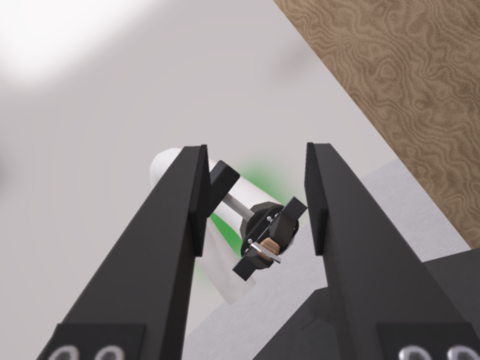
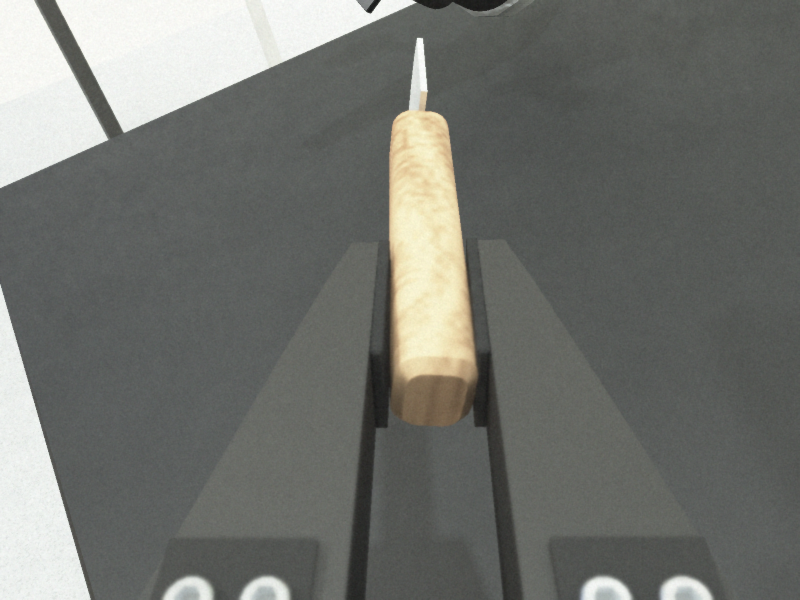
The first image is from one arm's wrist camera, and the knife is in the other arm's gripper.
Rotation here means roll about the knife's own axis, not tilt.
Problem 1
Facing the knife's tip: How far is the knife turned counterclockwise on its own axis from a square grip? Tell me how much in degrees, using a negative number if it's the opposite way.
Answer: 8
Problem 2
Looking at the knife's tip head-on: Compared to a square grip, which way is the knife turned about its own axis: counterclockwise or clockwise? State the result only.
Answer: Counterclockwise
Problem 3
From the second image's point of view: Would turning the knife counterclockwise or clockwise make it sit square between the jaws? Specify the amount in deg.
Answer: Counterclockwise, 8 degrees
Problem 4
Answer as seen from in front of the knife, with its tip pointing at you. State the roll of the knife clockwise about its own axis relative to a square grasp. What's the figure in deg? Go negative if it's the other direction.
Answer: -8
